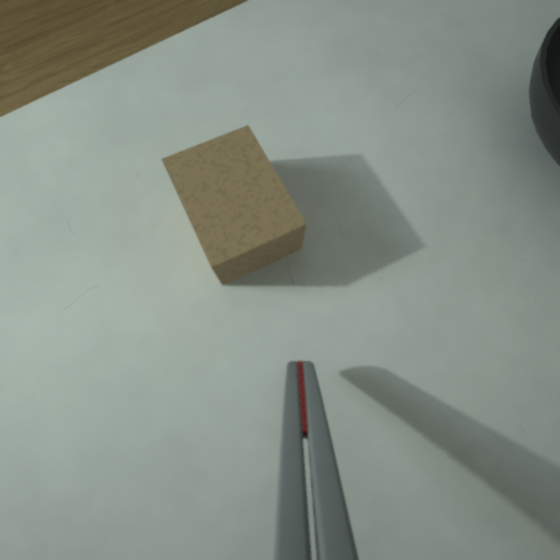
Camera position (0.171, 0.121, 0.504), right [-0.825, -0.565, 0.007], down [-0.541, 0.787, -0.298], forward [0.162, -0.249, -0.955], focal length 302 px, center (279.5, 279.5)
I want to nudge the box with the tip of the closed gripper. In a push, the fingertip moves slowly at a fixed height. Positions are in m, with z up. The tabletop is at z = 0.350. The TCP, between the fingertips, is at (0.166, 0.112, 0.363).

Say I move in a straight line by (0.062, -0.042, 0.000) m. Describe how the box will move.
It slides along with almost no turn.
